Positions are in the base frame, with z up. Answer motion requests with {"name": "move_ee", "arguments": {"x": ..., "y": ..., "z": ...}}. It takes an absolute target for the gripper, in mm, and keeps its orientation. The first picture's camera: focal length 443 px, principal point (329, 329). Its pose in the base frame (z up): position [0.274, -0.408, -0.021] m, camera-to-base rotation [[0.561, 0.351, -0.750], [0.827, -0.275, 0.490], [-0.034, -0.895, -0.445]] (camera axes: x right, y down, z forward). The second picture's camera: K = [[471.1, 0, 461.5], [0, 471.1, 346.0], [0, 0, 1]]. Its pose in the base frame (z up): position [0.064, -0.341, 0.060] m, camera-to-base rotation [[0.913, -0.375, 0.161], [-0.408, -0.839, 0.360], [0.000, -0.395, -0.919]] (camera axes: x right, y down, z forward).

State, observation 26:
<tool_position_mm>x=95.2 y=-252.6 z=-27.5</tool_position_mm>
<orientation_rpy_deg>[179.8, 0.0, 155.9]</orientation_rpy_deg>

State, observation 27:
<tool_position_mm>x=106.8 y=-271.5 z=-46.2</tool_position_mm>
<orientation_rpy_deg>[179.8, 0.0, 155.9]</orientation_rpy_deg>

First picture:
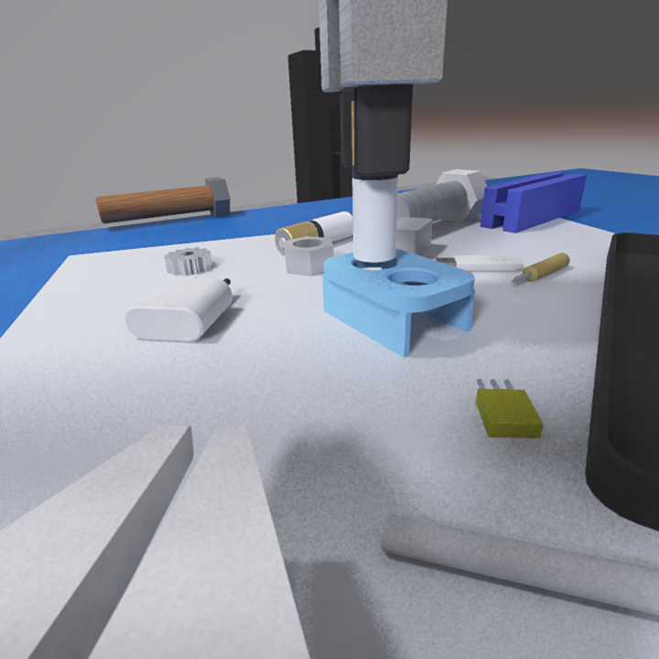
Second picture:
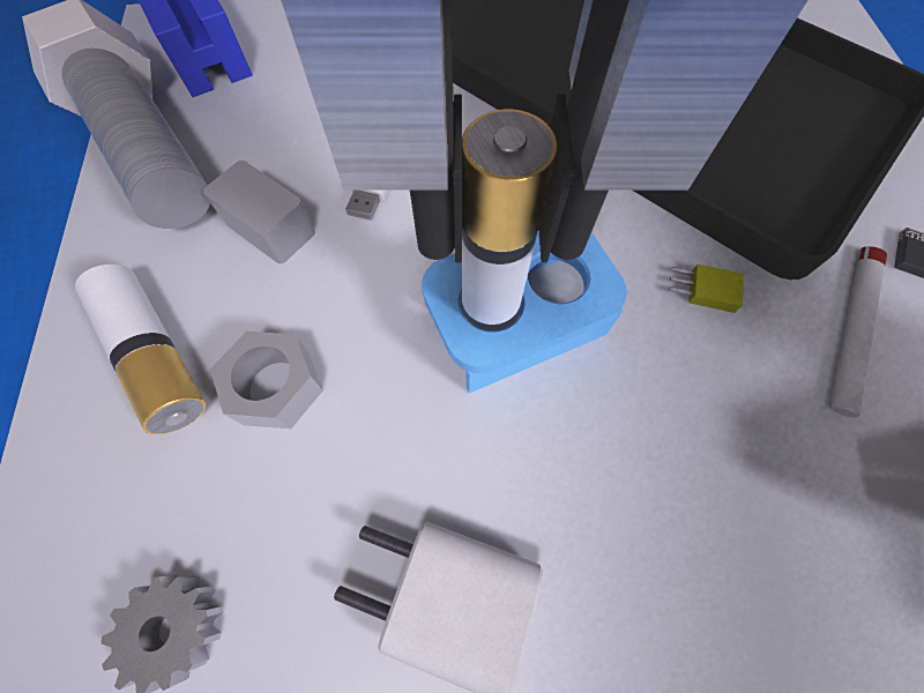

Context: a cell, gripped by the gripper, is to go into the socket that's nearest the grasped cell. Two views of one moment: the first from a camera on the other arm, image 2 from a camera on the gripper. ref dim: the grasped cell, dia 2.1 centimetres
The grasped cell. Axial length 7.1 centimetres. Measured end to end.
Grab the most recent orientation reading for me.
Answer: [179.8, 0.0, 155.9]
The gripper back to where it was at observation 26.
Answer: {"name": "move_ee", "arguments": {"x": 95.2, "y": -252.6, "z": -27.5}}
